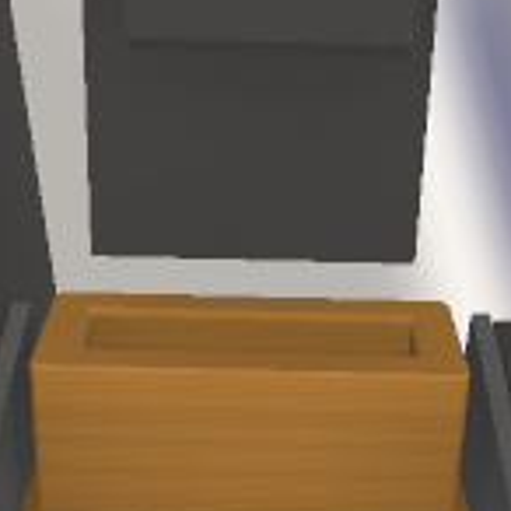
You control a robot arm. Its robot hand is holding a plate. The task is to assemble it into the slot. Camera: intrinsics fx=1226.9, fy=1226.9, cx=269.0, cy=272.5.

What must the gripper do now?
It's lined up and straight, so guide it straight in.

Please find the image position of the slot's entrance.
(251, 330)

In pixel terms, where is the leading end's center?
(253, 249)

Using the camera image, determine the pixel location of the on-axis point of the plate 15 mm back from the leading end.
(257, 92)

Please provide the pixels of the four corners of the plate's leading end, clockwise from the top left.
(98, 233), (408, 241), (414, 265), (90, 256)

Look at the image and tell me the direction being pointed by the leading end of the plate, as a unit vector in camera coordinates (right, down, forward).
[-0.03, 0.91, 0.42]

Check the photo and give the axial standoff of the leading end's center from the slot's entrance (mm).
8.5 mm

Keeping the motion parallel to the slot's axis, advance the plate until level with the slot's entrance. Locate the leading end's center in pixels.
(251, 330)
